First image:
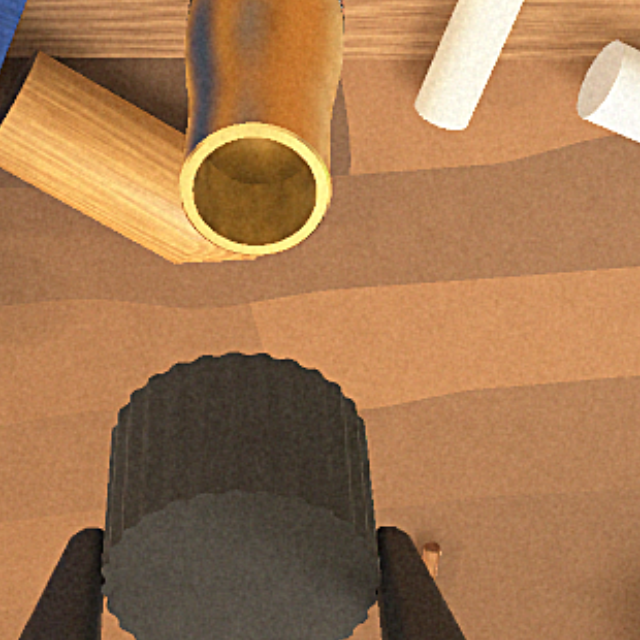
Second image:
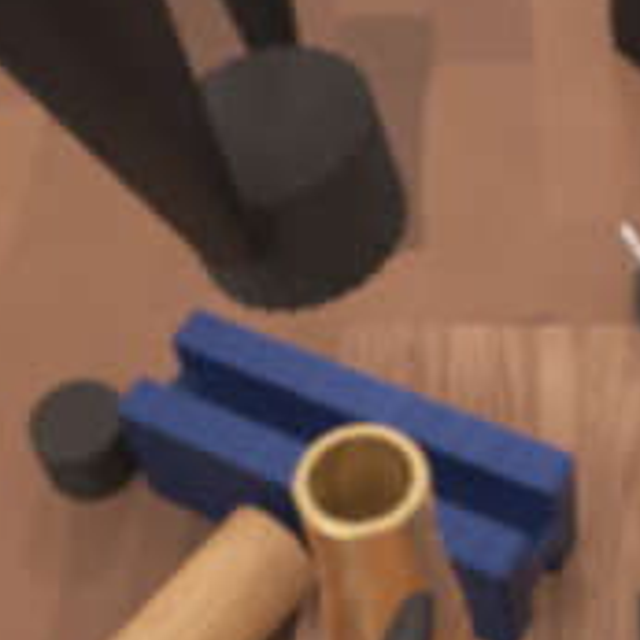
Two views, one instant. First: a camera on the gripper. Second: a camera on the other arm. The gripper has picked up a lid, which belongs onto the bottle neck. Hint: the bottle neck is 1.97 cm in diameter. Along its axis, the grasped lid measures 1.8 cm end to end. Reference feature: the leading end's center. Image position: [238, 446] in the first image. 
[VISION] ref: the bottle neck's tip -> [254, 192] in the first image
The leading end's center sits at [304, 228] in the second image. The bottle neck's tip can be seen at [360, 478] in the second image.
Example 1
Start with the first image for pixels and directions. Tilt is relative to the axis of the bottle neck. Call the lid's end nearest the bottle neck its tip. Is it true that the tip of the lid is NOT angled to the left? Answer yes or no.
no
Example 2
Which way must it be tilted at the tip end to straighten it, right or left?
right
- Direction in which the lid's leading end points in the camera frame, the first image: [-0.01, -0.63, 0.77]
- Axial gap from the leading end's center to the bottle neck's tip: 52.5 mm
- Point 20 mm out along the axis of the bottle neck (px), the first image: [249, 276]
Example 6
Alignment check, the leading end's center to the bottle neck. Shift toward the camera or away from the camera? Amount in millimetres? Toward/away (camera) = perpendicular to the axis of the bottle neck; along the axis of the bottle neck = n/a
0.6 mm away
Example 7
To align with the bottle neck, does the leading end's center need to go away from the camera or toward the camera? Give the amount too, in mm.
0.6 mm away
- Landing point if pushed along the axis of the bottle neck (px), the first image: [255, 188]
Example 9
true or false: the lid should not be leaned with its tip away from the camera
false
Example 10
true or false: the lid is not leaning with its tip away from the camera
true
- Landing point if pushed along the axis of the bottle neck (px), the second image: [364, 479]
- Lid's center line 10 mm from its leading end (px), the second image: [280, 171]
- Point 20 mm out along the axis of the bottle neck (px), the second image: [339, 394]
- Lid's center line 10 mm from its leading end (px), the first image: [240, 521]
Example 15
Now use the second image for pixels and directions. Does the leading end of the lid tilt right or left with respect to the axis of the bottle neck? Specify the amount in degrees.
7.3° right
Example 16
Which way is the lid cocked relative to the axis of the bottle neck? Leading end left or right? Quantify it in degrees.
7.3° right
